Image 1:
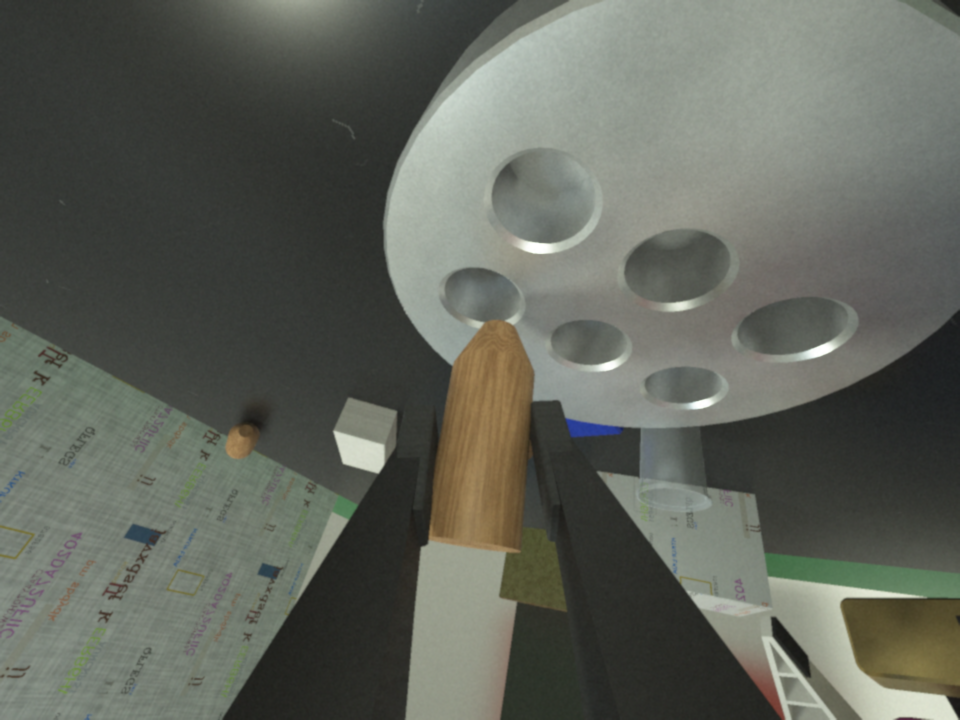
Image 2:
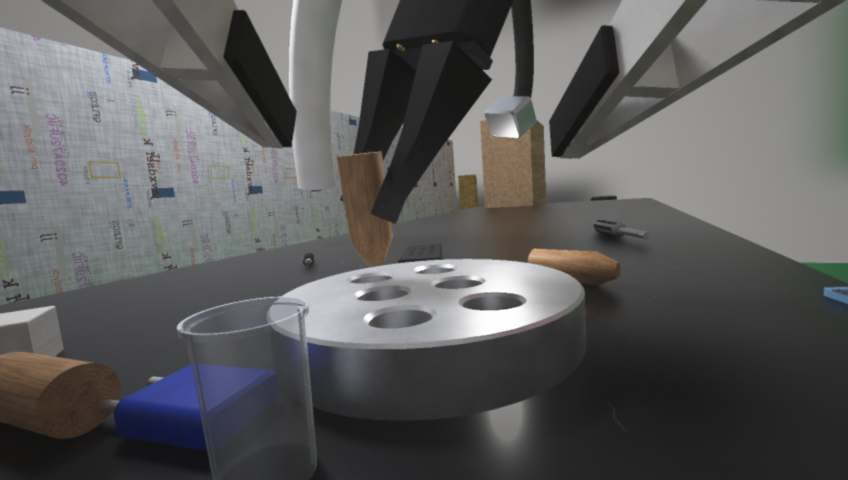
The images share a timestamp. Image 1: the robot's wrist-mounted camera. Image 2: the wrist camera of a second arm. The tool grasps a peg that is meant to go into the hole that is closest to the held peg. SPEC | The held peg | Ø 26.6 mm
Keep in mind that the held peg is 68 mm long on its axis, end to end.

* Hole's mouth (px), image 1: (481, 300)
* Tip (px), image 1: (499, 329)
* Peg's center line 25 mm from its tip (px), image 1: (490, 396)
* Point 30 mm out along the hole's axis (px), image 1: (461, 369)
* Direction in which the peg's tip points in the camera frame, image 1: [0.13, -0.88, 0.47]
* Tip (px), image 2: (375, 262)
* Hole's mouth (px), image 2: (371, 277)
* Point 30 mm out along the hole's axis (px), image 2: (366, 232)
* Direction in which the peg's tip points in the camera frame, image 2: [0.11, 0.96, 0.25]
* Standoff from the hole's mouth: 11.1 mm
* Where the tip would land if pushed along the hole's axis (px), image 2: (376, 279)
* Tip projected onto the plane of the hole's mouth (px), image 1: (504, 306)
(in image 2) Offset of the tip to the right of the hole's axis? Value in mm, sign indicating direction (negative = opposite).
3.6
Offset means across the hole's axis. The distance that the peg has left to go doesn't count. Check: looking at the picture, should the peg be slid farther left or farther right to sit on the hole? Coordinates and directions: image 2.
Farther left
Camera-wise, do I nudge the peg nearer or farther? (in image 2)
farther
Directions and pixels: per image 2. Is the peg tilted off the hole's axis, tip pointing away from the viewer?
Yes
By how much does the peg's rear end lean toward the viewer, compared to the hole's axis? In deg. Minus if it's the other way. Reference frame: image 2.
7
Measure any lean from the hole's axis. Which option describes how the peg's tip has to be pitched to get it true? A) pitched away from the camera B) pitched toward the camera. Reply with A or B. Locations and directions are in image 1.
A
